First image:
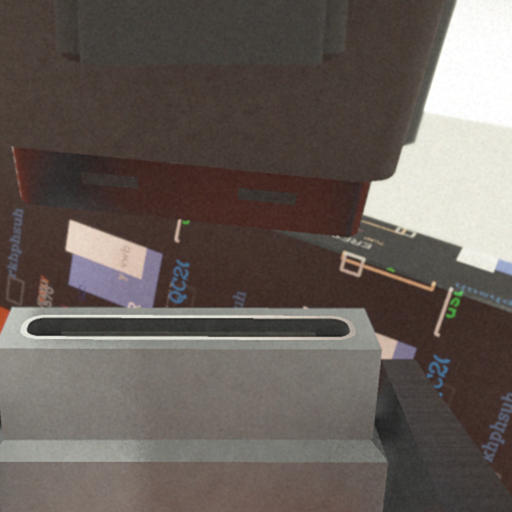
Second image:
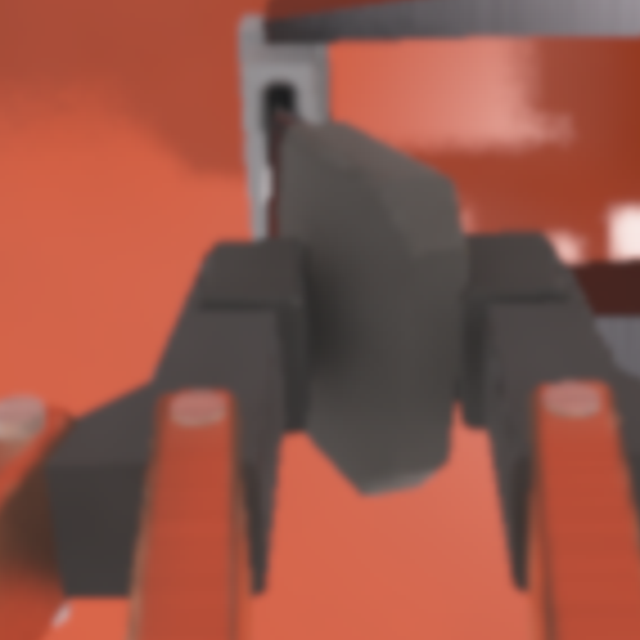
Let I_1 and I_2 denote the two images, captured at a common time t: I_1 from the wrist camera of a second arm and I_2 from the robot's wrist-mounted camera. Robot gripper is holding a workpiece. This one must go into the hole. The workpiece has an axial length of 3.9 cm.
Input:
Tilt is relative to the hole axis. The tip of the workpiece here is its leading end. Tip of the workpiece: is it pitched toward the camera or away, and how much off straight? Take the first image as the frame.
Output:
Away, 26.5°

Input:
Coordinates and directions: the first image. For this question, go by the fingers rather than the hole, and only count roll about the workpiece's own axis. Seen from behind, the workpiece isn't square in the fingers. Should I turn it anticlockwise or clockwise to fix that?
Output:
anticlockwise

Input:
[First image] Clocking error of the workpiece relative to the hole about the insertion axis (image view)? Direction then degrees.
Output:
CW 6.3 deg

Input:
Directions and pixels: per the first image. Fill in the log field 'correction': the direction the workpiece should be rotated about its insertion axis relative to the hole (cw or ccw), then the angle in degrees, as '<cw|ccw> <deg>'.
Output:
ccw 6.3

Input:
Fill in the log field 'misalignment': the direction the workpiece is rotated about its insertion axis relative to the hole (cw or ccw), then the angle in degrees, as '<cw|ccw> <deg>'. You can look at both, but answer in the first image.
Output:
cw 6.3
